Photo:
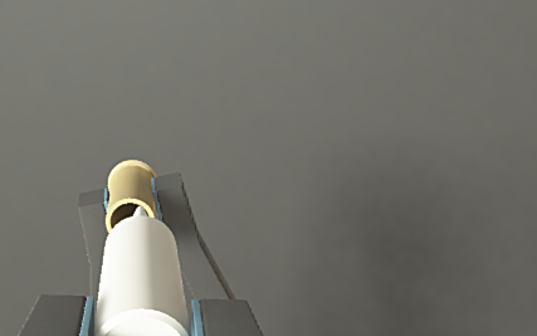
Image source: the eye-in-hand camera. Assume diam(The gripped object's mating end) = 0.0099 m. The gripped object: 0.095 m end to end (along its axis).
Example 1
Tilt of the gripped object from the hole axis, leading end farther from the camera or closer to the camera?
farther
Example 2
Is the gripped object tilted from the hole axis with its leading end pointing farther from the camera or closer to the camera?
farther
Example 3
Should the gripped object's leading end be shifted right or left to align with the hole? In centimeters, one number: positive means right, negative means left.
-0.28
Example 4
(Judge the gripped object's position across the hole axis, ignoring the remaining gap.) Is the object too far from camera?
No
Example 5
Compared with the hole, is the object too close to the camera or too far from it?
Too close
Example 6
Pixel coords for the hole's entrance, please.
(130, 221)
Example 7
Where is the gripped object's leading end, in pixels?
(140, 209)
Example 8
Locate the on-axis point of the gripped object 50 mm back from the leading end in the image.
(141, 267)
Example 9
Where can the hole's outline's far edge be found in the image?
(129, 240)
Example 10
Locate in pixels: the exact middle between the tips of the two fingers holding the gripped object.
(142, 324)
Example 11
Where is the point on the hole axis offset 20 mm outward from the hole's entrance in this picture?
(128, 246)
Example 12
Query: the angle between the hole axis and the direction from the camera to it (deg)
19 deg
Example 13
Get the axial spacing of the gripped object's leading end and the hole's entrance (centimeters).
0.91 cm
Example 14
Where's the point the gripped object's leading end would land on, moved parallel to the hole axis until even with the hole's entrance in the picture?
(140, 199)
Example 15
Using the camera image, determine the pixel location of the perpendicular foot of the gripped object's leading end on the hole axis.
(129, 232)
